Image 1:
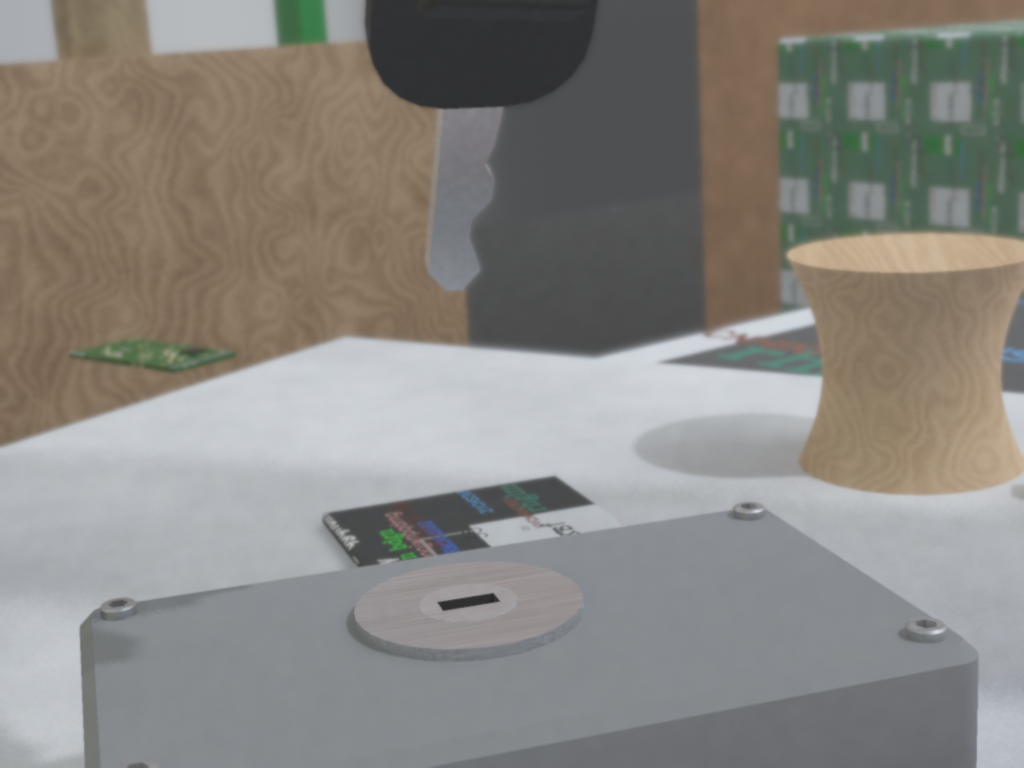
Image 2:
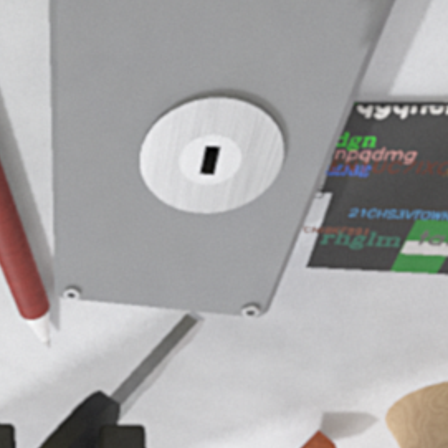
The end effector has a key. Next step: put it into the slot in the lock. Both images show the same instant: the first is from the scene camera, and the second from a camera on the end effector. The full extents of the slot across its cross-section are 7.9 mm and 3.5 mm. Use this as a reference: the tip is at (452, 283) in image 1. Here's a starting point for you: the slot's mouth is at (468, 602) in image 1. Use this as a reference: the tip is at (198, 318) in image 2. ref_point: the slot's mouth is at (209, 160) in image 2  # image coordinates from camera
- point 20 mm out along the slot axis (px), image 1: (458, 457)
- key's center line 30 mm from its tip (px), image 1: (474, 78)
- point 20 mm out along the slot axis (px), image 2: (205, 227)
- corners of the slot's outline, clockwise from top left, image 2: (205, 144), (221, 146), (214, 175), (198, 174)
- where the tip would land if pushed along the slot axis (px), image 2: (209, 163)
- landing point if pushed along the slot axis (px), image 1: (473, 601)
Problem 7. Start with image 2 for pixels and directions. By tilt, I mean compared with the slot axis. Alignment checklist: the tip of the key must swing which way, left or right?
left
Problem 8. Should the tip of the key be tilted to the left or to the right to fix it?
The tip should be tilted to the left.
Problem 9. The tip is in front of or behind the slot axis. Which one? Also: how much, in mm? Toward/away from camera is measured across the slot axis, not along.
behind, 0.7 mm
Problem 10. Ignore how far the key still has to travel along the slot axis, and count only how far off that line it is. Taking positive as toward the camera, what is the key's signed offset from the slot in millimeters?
-0.7 mm
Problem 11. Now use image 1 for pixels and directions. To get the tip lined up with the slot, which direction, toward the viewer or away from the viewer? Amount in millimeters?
toward, 0.1 mm
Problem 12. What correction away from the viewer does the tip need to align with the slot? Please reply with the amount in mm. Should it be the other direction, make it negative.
-0.1
